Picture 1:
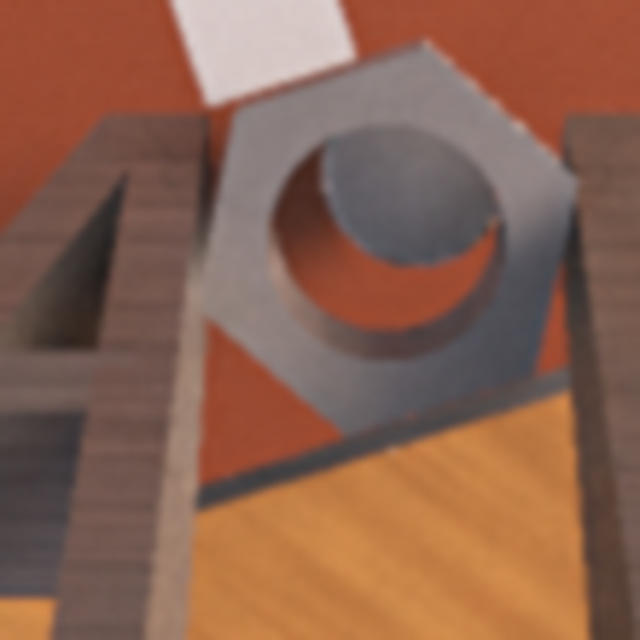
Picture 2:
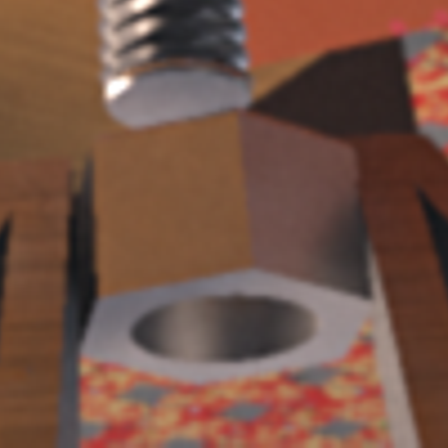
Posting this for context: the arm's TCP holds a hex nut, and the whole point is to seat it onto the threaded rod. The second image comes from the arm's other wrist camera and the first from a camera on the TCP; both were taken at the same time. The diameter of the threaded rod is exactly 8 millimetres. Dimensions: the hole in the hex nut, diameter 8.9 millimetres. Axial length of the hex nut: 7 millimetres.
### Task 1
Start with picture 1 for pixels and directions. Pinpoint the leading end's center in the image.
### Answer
x=385, y=220
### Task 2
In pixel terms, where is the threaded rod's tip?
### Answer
x=417, y=175
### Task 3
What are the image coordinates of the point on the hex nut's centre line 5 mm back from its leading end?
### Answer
x=386, y=237
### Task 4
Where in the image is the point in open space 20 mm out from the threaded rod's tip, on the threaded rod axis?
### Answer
x=430, y=242
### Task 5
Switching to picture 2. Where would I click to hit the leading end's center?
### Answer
x=210, y=170
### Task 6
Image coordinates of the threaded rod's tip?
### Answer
x=178, y=103
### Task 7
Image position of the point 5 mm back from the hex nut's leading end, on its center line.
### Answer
x=220, y=285
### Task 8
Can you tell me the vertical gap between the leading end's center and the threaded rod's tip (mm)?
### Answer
3.8 mm
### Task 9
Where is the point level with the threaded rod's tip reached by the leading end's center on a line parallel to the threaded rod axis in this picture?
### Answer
x=203, y=89
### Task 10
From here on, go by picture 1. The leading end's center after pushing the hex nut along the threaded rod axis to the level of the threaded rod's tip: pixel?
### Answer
x=384, y=208
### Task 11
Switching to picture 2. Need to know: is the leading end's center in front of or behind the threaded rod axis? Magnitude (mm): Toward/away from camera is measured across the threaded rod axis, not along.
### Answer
in front, 1.4 mm
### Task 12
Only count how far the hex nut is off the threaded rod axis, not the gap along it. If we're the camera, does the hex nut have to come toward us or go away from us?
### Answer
away from us
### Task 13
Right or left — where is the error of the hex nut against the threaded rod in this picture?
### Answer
Right
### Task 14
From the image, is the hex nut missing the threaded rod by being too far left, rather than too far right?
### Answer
No
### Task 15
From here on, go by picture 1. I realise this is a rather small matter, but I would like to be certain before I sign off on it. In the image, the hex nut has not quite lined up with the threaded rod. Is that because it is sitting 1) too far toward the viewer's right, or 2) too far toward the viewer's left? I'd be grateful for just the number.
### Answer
2
